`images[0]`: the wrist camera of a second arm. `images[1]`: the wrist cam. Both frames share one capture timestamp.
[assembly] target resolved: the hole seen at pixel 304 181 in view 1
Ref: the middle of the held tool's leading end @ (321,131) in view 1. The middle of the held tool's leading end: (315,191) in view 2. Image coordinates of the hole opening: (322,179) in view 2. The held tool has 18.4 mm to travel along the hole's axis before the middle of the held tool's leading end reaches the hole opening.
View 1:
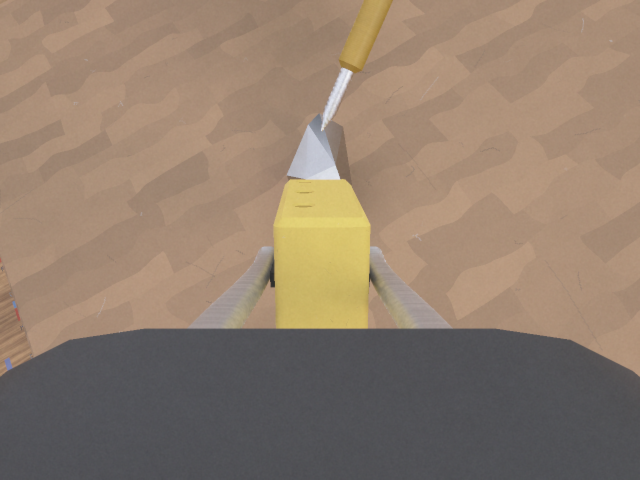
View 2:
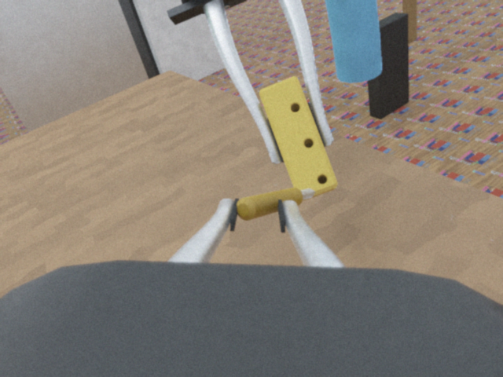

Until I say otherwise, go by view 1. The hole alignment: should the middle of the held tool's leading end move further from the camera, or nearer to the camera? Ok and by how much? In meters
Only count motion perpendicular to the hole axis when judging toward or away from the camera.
0.0063 m nearer
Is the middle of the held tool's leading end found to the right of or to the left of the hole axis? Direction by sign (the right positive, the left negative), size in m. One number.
0.0064
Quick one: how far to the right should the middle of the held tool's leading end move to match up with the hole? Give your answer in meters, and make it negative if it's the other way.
-0.0064
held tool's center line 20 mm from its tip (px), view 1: (343,81)
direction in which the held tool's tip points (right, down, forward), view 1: [-0.40, 0.88, 0.23]
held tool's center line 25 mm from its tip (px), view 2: (295,196)
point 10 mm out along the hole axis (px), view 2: (322,178)
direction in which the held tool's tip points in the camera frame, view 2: [0.53, -0.09, 0.84]
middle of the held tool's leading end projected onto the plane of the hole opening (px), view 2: (315,192)
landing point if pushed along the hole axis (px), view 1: (321,178)
